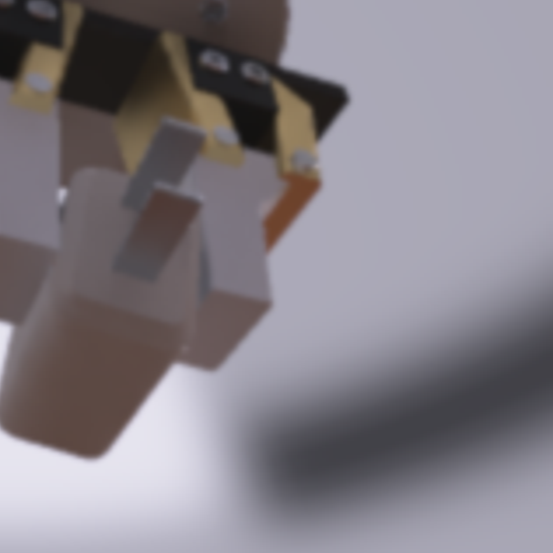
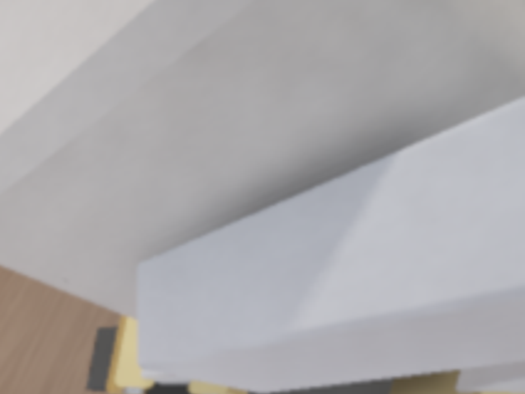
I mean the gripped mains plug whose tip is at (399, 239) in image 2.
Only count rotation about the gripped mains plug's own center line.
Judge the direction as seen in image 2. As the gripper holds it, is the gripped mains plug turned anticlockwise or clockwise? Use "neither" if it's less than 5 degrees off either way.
Anticlockwise
